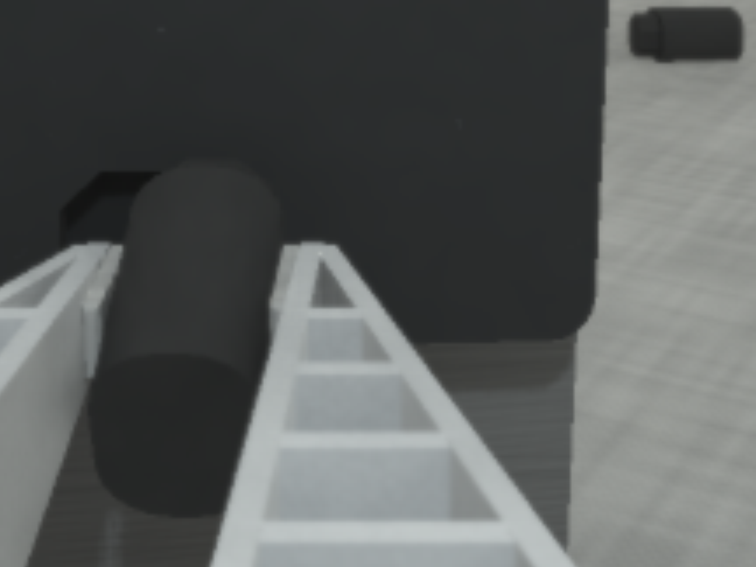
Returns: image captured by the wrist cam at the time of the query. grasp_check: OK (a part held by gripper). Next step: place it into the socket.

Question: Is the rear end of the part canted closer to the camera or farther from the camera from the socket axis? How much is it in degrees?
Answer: 19° farther
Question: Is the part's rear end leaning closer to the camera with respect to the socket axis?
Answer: No
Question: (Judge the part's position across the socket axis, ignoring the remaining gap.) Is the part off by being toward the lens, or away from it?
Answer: Toward the lens, 7 mm.
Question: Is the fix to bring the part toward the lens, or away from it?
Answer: Away from the lens, 7 mm.
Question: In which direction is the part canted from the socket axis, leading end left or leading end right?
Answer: Right
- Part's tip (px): (215, 206)
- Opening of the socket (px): (131, 238)
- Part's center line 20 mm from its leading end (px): (195, 329)
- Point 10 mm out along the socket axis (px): (124, 272)
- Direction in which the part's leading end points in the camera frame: [0.00, -0.50, 0.86]
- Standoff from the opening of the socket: 5 mm
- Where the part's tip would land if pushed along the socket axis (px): (216, 191)
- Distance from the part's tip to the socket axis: 11 mm
